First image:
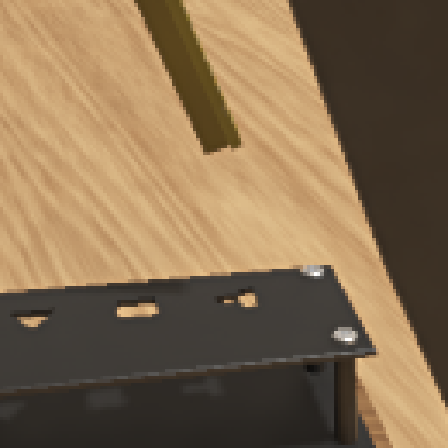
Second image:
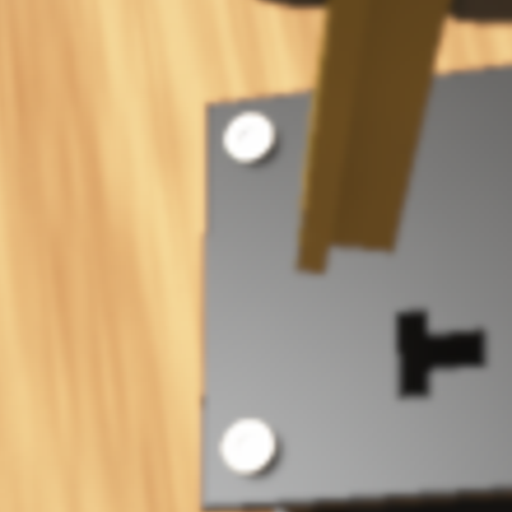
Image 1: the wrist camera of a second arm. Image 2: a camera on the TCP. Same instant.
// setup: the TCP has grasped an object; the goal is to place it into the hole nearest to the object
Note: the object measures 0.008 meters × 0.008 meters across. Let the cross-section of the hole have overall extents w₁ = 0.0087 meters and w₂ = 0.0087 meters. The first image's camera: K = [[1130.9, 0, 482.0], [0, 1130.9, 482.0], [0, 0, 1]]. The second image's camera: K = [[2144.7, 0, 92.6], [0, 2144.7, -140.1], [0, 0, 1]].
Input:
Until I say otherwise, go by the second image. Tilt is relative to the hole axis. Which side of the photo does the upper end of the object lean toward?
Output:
The right.

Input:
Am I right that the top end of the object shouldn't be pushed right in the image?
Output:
Yes

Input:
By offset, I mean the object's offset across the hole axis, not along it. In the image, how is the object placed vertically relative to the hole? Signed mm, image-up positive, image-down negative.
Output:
-1.1 mm

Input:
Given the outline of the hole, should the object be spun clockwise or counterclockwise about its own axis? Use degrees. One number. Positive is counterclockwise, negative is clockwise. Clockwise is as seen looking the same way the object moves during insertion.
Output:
5
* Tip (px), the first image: (223, 146)
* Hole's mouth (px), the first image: (235, 298)
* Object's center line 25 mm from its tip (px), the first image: (169, 26)
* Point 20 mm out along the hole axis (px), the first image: (229, 211)
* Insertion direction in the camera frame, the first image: [-0.06, 0.82, 0.57]
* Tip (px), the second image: (346, 233)
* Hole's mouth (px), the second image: (441, 351)
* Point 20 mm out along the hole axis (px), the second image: (387, 278)
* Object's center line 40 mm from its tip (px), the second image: (385, 10)
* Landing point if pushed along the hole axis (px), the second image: (442, 361)
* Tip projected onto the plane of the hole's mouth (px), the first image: (234, 296)
